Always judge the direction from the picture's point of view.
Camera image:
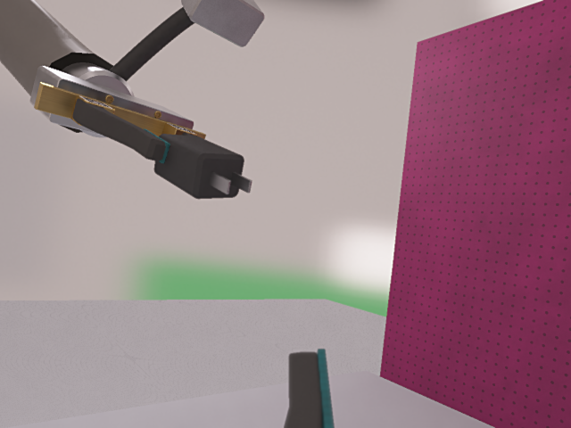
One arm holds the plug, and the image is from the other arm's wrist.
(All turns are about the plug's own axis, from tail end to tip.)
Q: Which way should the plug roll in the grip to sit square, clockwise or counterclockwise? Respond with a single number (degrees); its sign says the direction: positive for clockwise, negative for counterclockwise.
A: 10
